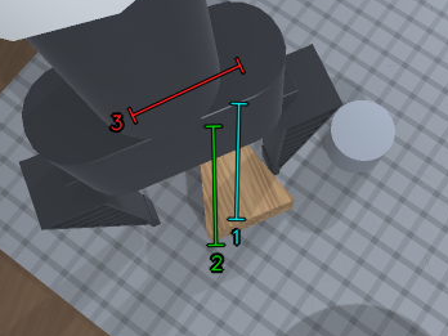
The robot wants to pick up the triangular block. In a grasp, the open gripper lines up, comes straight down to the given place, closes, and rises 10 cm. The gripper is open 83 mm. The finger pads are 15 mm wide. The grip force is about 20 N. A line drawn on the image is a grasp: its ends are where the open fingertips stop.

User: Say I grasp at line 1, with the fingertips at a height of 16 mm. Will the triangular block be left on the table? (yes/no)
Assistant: yes
